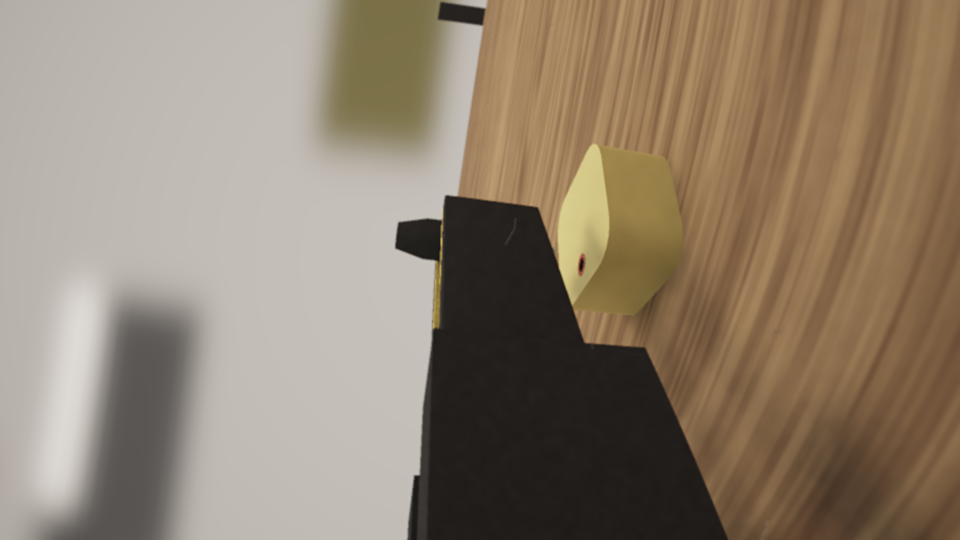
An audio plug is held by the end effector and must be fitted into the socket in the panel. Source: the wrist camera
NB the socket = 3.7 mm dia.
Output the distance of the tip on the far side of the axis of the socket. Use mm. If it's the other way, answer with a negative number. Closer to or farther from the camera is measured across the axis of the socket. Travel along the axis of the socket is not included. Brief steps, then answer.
Tip at (554, 254), socket at (581, 264)
Gap along the axis ≈ 7.5 mm
Pushed straight in, it lands at (582, 257)
Its miss has a component of 0.1 px toward the camera
Scale that way ≈ 1.19 px/mm
Offset = 0.1 / 1.19 = 0.1 mm
=> -0.1
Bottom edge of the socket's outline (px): (580, 272)
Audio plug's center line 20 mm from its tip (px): (475, 244)
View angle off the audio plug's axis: 76 degrees
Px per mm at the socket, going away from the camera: 1.2
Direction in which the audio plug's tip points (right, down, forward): [0.99, 0.12, 0.12]
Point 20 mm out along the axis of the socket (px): (504, 255)
